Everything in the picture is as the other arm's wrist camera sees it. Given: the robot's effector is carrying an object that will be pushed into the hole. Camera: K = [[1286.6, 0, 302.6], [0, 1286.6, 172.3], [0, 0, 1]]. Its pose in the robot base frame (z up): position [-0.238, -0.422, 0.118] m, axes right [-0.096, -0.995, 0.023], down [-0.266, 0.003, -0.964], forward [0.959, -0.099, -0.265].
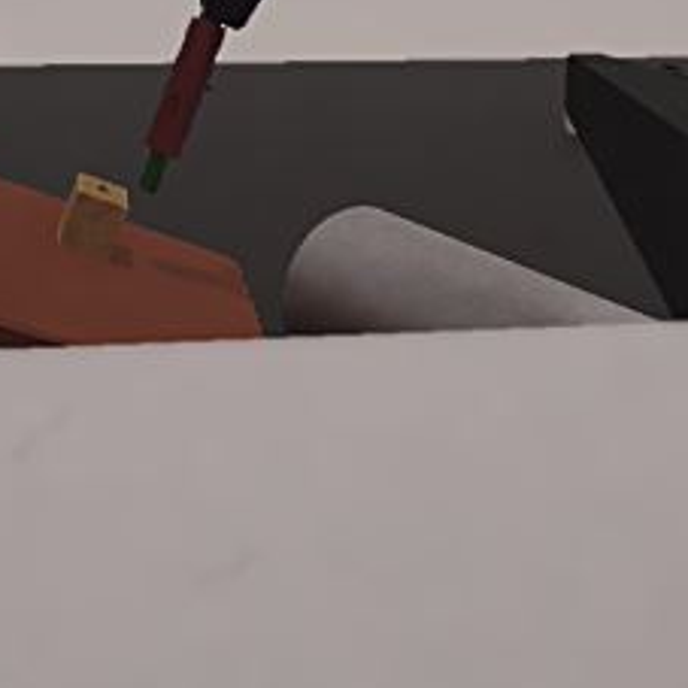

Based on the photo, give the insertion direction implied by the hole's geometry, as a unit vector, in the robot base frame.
[-0.03, 0.37, -0.93]
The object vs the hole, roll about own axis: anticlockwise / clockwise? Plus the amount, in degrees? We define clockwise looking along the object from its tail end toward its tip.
Hard to tell from this view: somewhere between 9° anticlockwise and 75° anticlockwise. A closer look or another angle would help.
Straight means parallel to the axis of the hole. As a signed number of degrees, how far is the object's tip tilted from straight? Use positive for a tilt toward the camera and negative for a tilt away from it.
+6°
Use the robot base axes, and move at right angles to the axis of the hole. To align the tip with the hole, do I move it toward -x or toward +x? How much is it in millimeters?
Can't tell exactly from this view: somewhere between 4.0 mm -x and 6.0 mm +x. I'd look again from closer, or from another side.
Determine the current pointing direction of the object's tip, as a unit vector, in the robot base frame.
[-0.14, 0.35, -0.93]
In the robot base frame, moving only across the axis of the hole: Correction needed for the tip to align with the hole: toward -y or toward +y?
+y
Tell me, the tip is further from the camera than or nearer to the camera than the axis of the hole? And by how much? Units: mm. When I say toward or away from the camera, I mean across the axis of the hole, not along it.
Can't tell exactly from this view: probably between 0.0 mm and 10.0 mm further. I'd look again from closer, or from another side.
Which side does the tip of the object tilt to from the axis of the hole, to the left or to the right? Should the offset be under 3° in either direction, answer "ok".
ok
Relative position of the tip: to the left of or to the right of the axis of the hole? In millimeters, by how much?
Right, 7.6 mm
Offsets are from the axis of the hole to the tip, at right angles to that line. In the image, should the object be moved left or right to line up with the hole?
Left
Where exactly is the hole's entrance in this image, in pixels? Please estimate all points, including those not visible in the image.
[104, 189]
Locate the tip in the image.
[146, 191]
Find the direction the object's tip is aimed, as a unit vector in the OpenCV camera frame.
[-0.36, 0.93, 0.08]
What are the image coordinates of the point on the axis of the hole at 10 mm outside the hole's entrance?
[122, 141]
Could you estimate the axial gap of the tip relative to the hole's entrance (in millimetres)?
2.2 mm
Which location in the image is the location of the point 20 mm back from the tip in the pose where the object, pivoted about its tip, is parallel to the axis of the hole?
[184, 95]
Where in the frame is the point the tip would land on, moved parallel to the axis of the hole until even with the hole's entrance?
[142, 201]
